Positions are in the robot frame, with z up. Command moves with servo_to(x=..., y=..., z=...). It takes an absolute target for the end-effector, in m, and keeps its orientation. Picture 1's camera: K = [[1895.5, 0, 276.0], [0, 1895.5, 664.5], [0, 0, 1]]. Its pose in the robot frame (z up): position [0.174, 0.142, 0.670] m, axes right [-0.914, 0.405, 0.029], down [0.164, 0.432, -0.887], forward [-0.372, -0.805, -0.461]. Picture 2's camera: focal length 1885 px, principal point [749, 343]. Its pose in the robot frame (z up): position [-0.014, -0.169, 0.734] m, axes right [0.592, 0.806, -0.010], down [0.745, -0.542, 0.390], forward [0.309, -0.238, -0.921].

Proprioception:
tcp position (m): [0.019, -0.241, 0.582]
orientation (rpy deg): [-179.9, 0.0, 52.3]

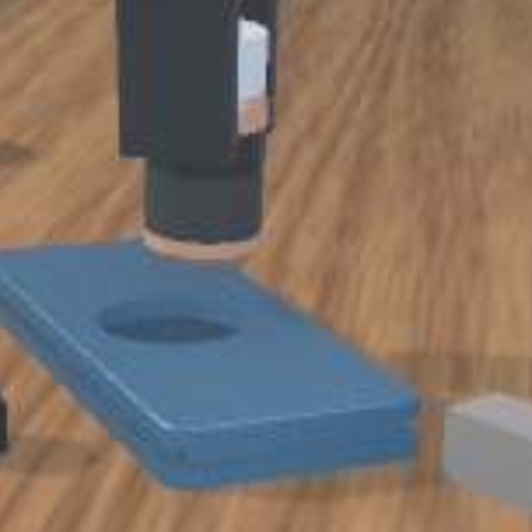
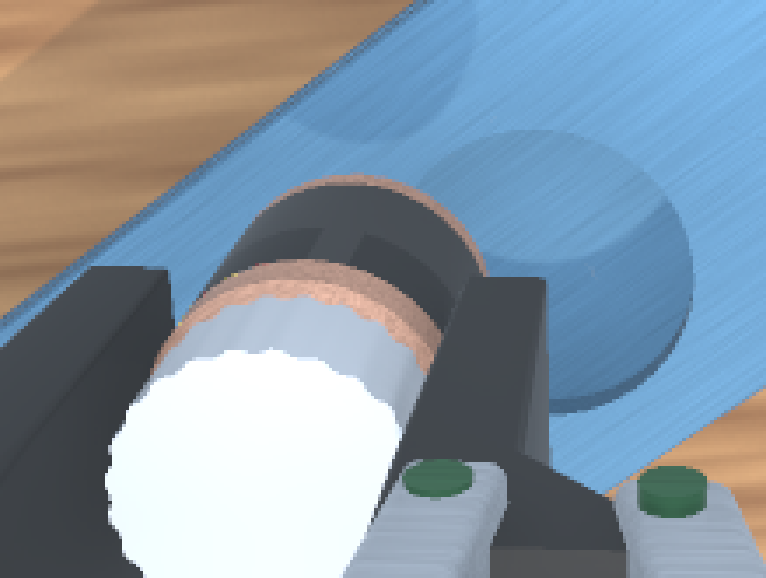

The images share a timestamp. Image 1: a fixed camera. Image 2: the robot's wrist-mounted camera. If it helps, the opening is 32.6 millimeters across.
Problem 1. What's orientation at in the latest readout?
[-179.9, 0.0, 52.3]
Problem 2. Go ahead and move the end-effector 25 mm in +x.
servo_to(x=0.044, y=-0.241, z=0.582)
